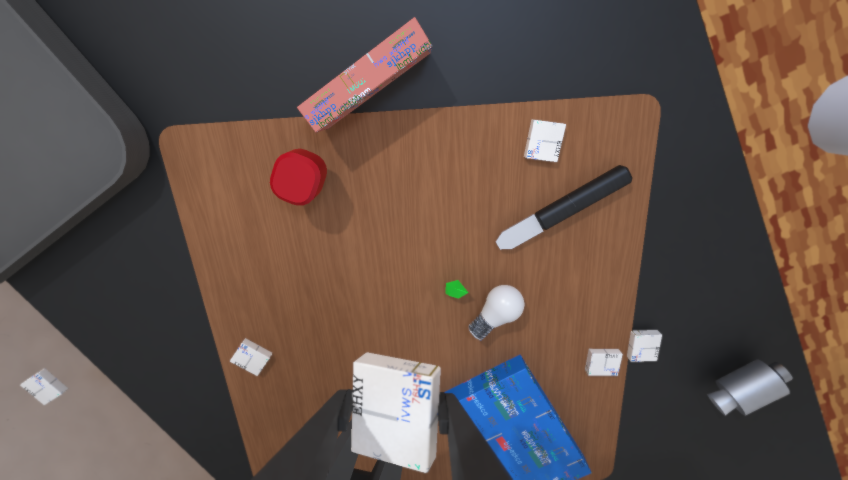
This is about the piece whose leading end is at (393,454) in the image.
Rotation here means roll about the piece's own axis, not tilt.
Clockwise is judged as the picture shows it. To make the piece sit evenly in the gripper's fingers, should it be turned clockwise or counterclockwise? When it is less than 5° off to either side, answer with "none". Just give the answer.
Counterclockwise
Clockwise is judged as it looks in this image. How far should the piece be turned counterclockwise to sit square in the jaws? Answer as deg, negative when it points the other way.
+20.7
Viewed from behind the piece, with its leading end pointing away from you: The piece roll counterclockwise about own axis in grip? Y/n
No
